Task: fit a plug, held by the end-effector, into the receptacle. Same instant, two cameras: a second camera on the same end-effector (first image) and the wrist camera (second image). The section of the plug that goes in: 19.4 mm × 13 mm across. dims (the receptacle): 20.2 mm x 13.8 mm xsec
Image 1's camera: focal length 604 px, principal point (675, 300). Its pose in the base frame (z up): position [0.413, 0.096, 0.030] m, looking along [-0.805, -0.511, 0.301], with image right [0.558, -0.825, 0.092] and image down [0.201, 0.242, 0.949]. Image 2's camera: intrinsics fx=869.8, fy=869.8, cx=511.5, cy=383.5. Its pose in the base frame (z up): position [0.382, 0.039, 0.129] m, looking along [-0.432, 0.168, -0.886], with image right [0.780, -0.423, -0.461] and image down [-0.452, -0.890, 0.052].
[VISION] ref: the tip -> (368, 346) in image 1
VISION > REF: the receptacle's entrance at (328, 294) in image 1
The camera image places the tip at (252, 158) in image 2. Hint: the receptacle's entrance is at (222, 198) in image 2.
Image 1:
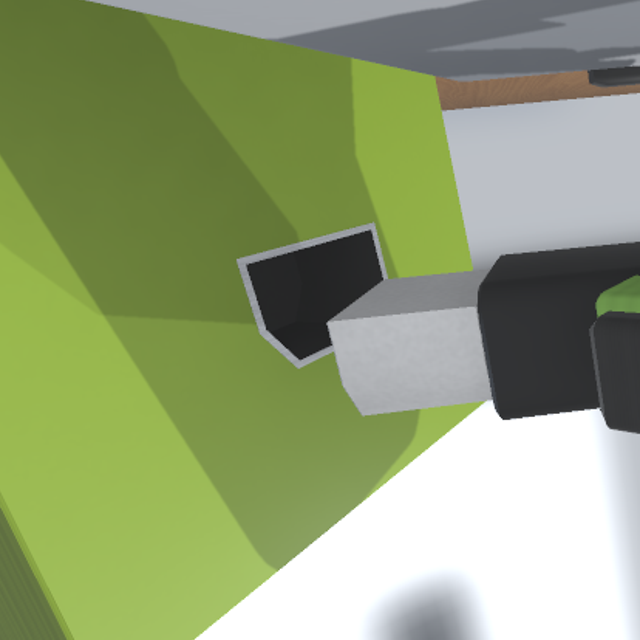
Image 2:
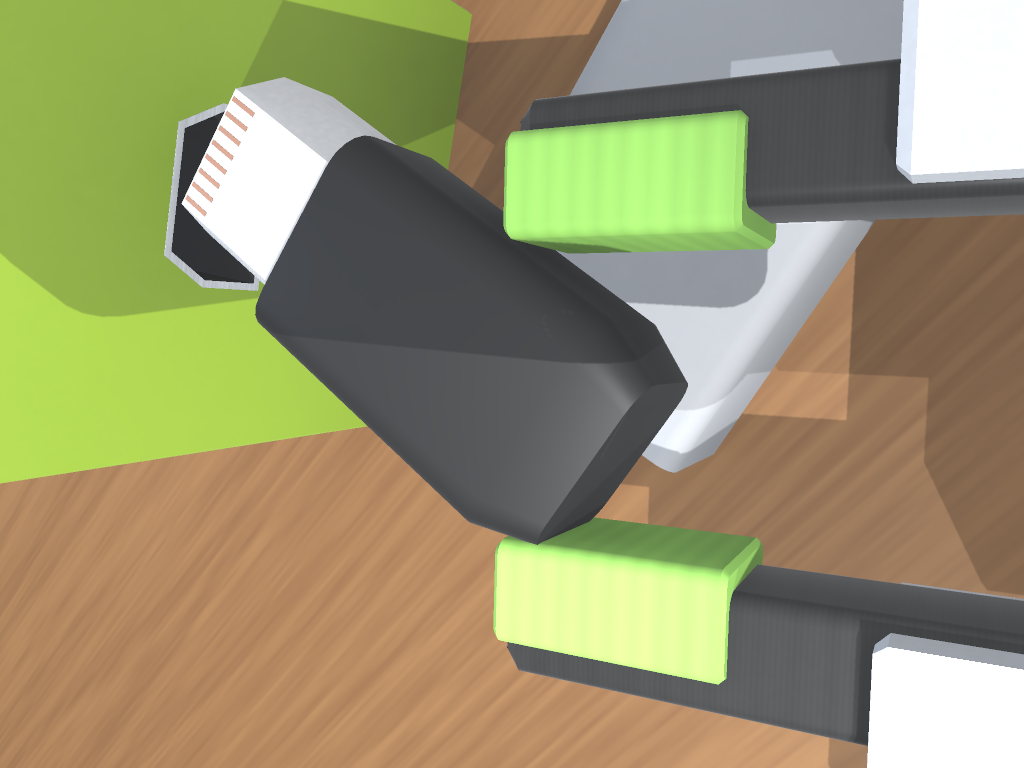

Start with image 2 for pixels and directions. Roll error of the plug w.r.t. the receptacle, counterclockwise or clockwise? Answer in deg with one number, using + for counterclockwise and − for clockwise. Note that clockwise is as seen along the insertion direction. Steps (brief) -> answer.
Across its tip, its midline runs from (215, 233) to (291, 79)
Matched to the receptacle, that would run from (217, 233) to (290, 78)
So it's rolled about 1° clockwise
=> -1
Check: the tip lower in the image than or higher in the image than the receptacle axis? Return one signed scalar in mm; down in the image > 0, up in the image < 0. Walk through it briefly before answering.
Tip at (252, 158), receptacle at (222, 198)
Gap along the axis ≈ 9.5 mm
Pushed straight in, it lands at (191, 150)
Its miss has a component of 42.8 px up in the image
Scale that way ≈ 8.59 px/mm
Offset = 42.8 / 8.59 = 5.0 mm
=> -5.0
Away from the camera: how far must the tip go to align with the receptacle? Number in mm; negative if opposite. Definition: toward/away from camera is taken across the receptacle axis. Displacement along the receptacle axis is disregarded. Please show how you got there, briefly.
Image 2: tip at (252, 158), receptacle at (222, 198)
Image 1: tip at (368, 346), receptacle at (328, 294)
Let g be the gap along the axis, d the offset away from image 2's camera, and s the offset downward in image 2
s ≈ -5.0 mm
In image 2 it looks 2.6 mm out along the axis: 0.69 g + 0.72 d + 0.02 s = 2.6
In image 1 it looks 4.4 mm out along the axis: 0.68 g - 0.25 d + 0.69 s = 4.4
Solving: g = 9.6 mm, d = -5.4 mm
=> +5.4
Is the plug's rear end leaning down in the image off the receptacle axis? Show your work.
Tip at (252, 158)
50 mm back along its center line: (588, 440)
If it were straight, that would be at (686, 216)
The difference has a component of 236.5 px down in the image
At about 11.4 px/mm, that's 236.5 / 11.4 = 20.7 mm
Its rear end leans asin(20.7 / 50) = 24° that way, so its tip points up in the image
=> yes
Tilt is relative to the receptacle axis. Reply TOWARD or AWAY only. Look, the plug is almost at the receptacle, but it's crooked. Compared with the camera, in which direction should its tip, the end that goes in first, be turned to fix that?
TOWARD
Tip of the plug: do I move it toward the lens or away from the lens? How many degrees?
Toward the lens, 3°
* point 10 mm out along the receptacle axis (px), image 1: (387, 293)
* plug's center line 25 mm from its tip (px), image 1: (564, 325)
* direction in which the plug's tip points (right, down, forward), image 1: [-0.99, 0.11, -0.11]
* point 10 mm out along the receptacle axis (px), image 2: (284, 208)
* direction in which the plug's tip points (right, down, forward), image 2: [-0.71, -0.60, 0.36]
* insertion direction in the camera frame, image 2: [-0.87, -0.21, 0.44]
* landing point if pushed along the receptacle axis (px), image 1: (311, 344)
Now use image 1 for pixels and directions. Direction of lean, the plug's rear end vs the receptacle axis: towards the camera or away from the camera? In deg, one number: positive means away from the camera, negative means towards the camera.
+24
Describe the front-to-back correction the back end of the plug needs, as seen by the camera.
Leaning toward the camera
